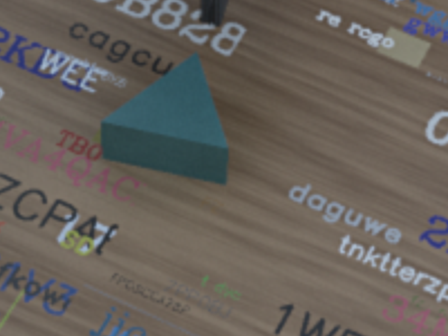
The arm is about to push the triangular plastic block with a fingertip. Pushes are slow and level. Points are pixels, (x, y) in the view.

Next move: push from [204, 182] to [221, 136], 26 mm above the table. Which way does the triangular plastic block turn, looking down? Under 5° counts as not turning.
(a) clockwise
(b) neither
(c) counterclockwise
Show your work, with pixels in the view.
In the view, it goes mostly up.
The center of mass is at [175, 125]. Projected to the push's height, it's at [175, 113].
The push's line passes right of the center of mass.
Pushing up, right of the center of mass, turns it counterclockwise.
Answer: c
